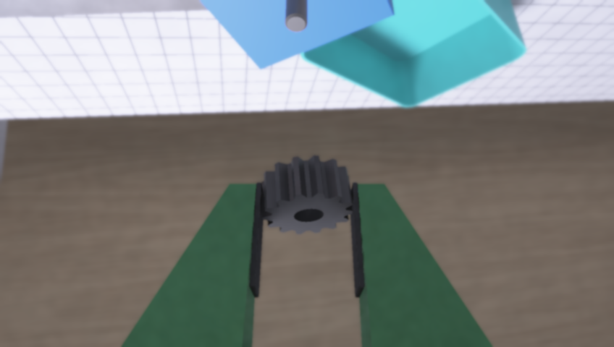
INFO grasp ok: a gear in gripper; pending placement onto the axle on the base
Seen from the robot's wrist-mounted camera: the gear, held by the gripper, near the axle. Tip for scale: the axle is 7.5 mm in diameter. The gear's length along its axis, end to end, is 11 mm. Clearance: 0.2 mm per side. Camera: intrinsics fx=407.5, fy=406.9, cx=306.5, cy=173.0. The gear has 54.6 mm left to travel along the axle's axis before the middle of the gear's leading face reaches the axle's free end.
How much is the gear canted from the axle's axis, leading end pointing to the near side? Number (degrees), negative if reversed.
-1

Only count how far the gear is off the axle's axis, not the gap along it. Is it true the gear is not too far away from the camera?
No

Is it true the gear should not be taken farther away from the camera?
Yes

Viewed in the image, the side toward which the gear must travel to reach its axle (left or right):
Left

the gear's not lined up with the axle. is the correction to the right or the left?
to the left

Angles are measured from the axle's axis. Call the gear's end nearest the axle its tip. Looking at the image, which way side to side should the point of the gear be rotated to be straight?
Right

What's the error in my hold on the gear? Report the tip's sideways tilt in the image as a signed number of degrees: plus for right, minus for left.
-5°
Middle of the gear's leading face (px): (305, 179)
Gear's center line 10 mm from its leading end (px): (308, 212)
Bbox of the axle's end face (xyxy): [287, 16, 305, 31]
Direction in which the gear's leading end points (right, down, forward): [-0.08, -0.85, 0.52]
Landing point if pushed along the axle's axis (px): (305, 42)
